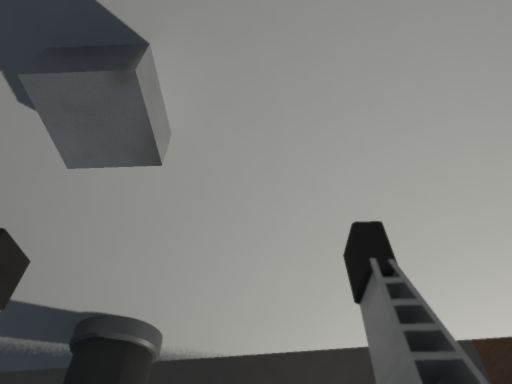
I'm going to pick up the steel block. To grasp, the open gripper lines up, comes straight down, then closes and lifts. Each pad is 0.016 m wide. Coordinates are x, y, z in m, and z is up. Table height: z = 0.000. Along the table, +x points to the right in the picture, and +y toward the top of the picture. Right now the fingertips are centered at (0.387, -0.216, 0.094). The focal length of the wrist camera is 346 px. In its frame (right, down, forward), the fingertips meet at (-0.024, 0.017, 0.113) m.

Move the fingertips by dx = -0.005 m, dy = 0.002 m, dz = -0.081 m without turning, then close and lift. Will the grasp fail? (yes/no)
yes

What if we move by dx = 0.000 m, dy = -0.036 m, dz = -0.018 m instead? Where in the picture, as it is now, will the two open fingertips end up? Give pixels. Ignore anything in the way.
(78, 263) and (323, 259)

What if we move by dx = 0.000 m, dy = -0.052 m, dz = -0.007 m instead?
(82, 305) and (322, 301)

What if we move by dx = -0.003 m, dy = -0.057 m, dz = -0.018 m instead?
(86, 289) and (311, 285)
